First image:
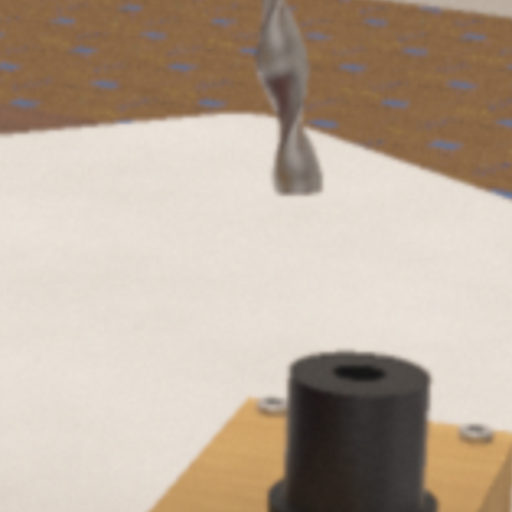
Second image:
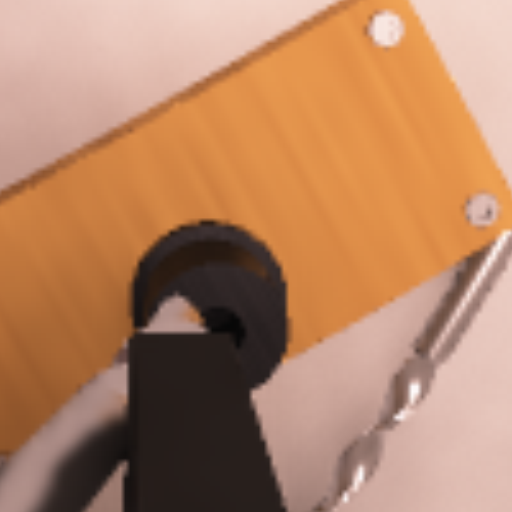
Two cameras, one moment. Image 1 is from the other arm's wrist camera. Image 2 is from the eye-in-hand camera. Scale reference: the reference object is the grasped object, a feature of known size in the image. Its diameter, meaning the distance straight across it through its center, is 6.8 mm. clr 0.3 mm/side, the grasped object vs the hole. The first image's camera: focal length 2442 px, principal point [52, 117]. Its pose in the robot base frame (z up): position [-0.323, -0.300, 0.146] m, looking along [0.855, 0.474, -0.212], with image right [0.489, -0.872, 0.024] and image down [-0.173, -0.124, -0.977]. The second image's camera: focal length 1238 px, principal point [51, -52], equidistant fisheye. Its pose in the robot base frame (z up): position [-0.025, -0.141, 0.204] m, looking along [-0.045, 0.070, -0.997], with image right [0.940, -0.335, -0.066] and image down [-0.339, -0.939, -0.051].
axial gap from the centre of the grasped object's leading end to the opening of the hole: 24.2 mm
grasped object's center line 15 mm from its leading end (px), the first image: [284, 86]
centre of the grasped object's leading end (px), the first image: [299, 191]

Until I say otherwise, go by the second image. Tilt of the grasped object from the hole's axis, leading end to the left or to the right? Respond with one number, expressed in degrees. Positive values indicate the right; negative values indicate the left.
13
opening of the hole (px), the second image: [217, 333]
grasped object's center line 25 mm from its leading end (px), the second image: [136, 382]
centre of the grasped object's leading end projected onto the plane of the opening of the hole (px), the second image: [180, 276]
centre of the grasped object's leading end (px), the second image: [188, 321]
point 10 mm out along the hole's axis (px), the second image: [222, 354]
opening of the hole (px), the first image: [359, 372]
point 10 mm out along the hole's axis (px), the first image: [363, 301]

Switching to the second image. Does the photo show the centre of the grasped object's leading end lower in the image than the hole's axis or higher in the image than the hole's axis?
higher

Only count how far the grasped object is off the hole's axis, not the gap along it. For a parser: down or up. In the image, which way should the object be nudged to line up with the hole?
down
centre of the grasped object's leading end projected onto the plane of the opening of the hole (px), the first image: [290, 365]
